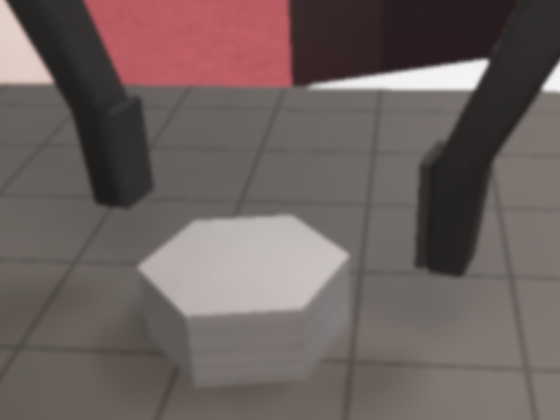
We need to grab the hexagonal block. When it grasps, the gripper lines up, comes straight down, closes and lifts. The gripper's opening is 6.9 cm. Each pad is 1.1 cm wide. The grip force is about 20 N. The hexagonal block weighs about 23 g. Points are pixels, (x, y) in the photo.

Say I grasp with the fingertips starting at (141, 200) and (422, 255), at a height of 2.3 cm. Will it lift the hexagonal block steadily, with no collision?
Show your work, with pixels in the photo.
Way in: clear.
Between the pads: nothing. They close 0.5 cm short of it.
Answer: No.
